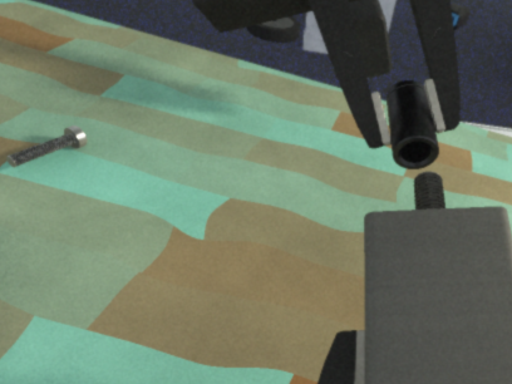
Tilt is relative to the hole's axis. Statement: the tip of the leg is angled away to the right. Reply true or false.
true

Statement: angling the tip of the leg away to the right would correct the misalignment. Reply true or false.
false

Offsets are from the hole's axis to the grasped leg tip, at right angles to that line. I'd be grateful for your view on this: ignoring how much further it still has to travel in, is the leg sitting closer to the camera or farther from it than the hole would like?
farther

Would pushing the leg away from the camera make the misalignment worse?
Yes

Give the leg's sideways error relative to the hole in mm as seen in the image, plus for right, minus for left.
+2 mm

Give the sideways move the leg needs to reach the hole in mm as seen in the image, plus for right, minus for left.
-2 mm
